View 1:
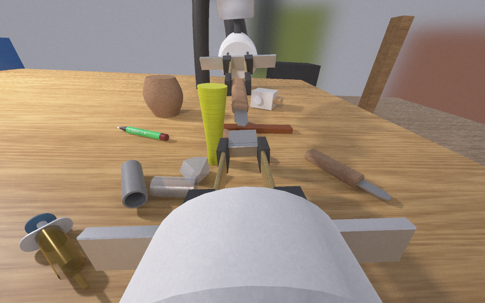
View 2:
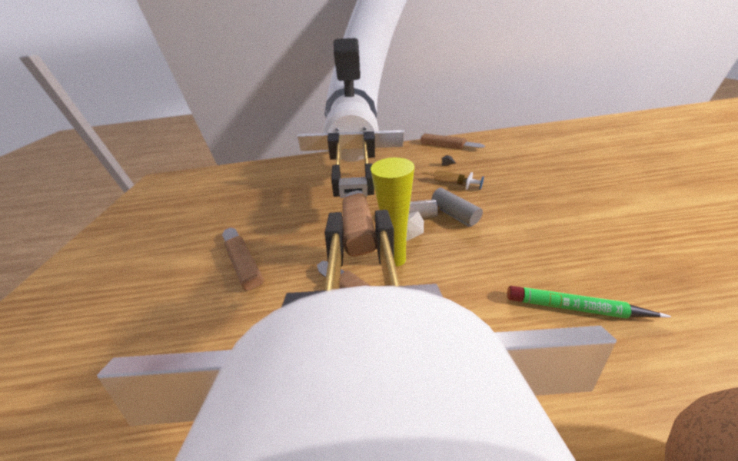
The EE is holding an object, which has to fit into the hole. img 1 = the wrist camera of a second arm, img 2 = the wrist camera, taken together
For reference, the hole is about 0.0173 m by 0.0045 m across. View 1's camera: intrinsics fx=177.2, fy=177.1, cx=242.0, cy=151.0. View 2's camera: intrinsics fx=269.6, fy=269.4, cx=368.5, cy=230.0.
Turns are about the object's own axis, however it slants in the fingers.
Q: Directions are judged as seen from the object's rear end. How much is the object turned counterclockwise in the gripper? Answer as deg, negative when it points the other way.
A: 13
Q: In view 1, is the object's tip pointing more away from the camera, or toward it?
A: toward
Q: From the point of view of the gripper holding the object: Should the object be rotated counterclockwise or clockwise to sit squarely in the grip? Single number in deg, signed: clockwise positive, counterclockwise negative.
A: 13
